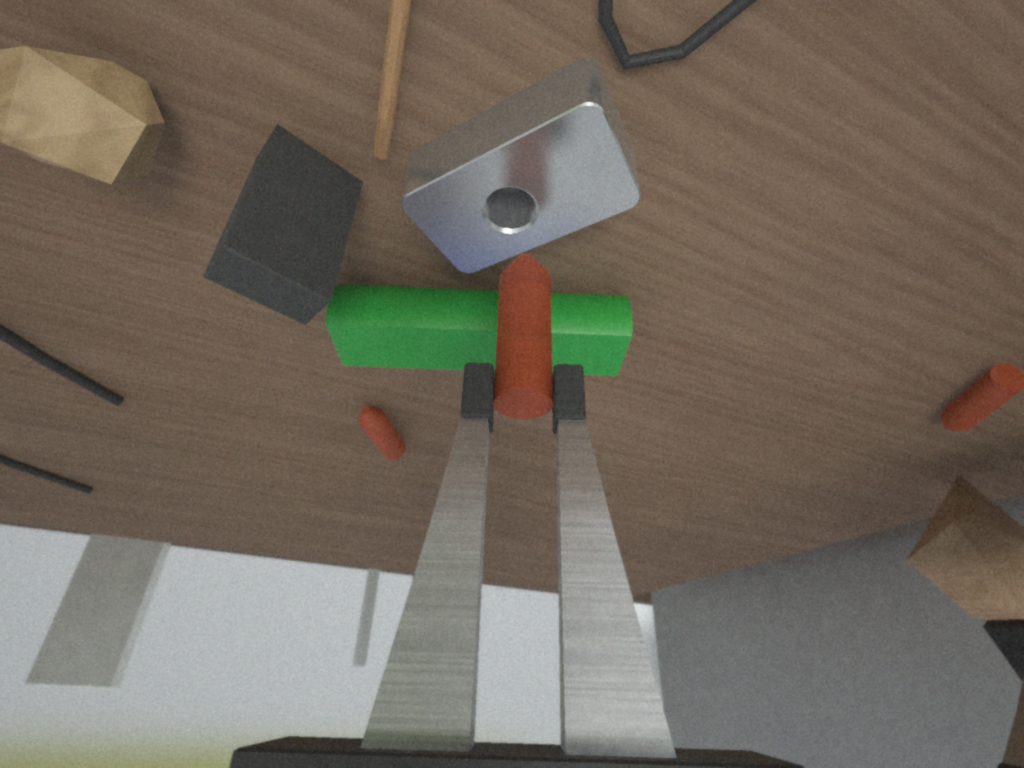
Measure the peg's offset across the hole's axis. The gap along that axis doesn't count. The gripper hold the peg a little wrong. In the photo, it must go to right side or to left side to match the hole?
Left side
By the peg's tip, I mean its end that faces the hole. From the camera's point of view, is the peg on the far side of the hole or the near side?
The far side
